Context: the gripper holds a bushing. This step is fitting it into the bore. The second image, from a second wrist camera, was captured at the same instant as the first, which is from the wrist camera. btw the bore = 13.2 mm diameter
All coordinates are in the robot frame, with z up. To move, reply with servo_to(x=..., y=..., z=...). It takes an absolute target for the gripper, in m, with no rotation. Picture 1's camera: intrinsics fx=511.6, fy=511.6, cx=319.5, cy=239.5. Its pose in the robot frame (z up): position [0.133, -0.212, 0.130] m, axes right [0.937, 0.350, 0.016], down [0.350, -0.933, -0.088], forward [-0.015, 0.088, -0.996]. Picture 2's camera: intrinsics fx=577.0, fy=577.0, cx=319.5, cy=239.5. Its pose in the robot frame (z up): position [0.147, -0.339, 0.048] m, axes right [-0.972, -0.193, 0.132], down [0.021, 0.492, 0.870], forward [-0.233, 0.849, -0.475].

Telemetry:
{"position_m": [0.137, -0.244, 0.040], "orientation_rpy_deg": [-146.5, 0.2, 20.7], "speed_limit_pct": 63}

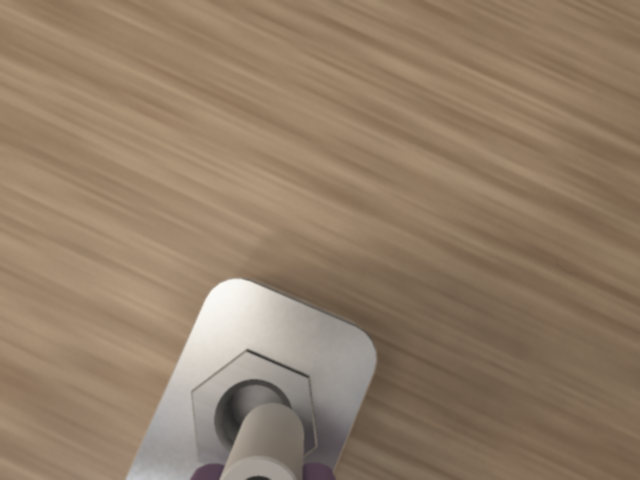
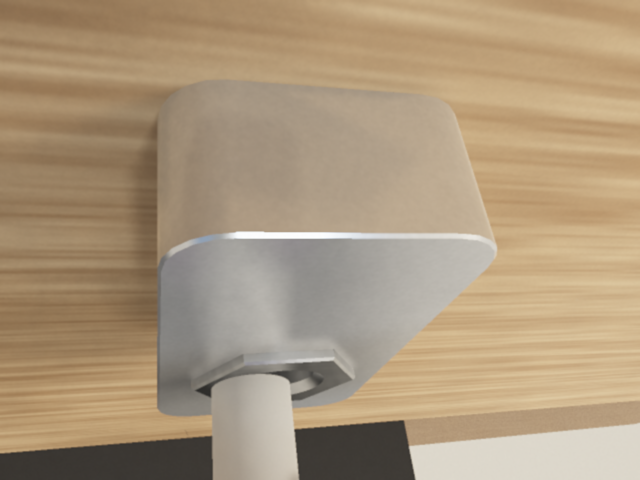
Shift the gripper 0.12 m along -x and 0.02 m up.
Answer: servo_to(x=0.017, y=-0.244, z=0.060)

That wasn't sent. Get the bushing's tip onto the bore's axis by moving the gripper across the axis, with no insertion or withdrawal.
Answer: servo_to(x=0.132, y=-0.243, z=0.040)
